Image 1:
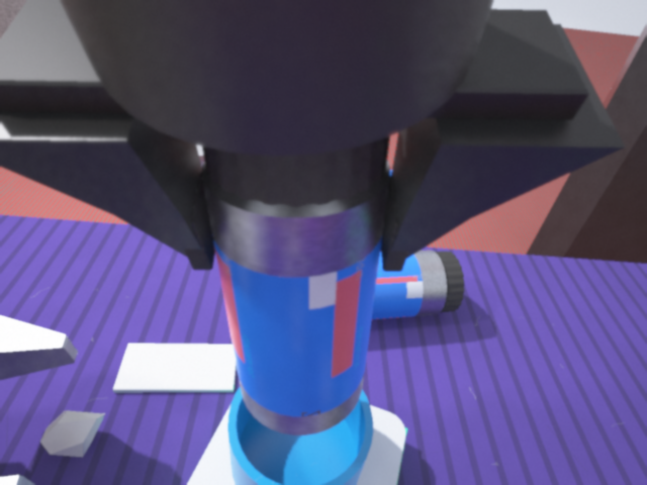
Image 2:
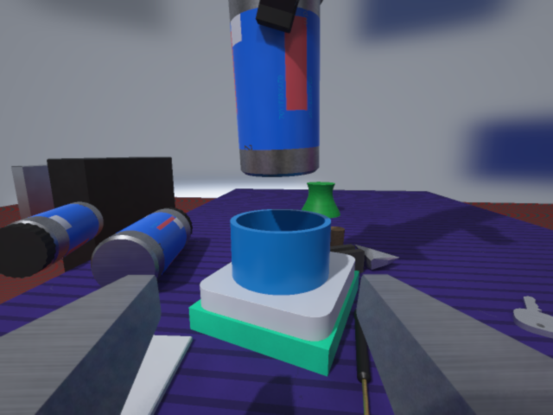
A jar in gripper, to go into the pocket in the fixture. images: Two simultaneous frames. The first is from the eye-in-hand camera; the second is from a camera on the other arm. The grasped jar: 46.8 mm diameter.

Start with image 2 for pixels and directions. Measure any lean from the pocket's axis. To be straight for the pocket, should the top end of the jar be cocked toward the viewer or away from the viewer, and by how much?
Away from the viewer, 5°

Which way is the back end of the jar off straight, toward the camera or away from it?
Toward the camera, by 5°.

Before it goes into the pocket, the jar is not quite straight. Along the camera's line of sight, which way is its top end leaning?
Toward the camera

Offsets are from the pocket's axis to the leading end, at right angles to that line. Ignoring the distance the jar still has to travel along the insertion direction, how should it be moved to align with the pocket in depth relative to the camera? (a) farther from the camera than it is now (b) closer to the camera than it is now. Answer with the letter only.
a

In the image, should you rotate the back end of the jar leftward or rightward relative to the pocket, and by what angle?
Rightward, 2°
